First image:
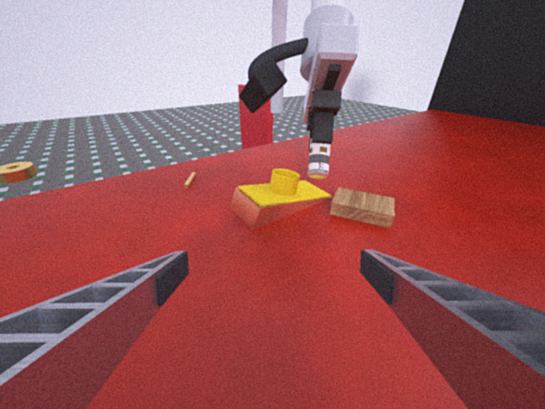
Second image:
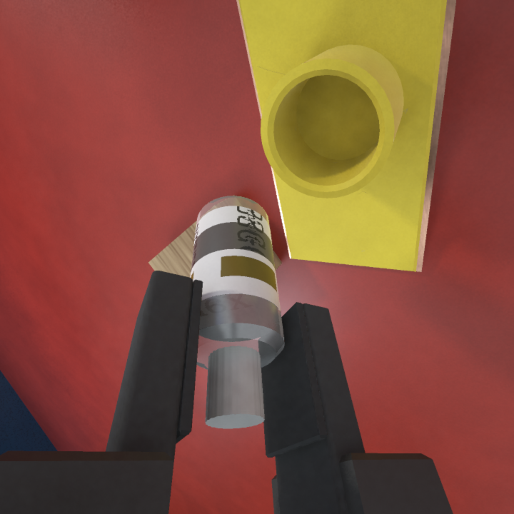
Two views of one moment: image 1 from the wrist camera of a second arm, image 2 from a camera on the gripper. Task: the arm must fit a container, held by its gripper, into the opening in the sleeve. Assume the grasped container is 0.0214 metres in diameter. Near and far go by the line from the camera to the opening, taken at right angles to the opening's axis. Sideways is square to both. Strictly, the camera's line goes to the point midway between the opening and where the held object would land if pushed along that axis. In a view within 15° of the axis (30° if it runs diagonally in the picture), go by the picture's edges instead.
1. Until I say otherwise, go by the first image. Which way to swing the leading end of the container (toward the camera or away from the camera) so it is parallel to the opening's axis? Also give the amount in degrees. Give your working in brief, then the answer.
If it were straight, the container would be seen about 74° from end-on
It's seen about 101° from end-on
Its rear end leans 101 - 74 = 27° away from the camera, so its leading end points toward the camera
Answer: Away, 27°
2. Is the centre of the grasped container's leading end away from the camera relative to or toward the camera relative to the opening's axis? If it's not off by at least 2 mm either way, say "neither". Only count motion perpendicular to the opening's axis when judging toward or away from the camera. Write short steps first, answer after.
The first image: leading end at [317, 176], opening at [286, 173]
The second image: leading end at [233, 220], opening at [321, 138]
Let g be the gap along the axis, d the offset away from the first image's camera, and s the offset to the right in the first image
s ≈ 34.0 mm
In the first image it looks 2.9 mm out along the axis: 0.96 g + 0.29 d - 0.02 s = 2.9
In the second image it looks -5.0 mm across the axis (right is positive): 1.0 d = -5.0
Solving: g = 5.2 mm, d = -5.0 mm
Answer: Toward
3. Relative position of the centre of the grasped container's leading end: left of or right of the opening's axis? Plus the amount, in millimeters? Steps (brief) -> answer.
Leading end at [317, 176], opening at [286, 173]
Gap along the axis ≈ 5.2 mm
Pushed straight in, it lands at [316, 181]
Its miss has a component of 31.3 px right
Scale that way ≈ 0.92 px/mm
Offset = 31.3 / 0.92 = 34.0 mm
Answer: Right, 34.0 mm
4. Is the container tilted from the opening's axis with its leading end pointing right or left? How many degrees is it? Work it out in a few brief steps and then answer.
Leading end at [317, 176]
30 mm back along its center line: [319, 149]
If it were straight, that would be at [325, 149]
The difference has a component of 4.7 px left
At about 0.97 px/mm, that's 4.7 / 0.97 = 4.8 mm
Its rear end leans asin(4.8 / 30) = 9° that way, so its leading end points right
Answer: Right, 9°
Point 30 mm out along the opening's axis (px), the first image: [292, 146]
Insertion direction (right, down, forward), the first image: [-0.18, 0.89, 0.42]
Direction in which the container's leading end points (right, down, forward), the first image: [-0.08, 0.99, -0.06]
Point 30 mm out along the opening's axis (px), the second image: [269, 201]
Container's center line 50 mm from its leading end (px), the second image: [234, 395]
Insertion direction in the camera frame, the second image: [0.43, -0.61, 0.67]
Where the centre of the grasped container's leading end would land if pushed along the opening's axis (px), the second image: [241, 211]
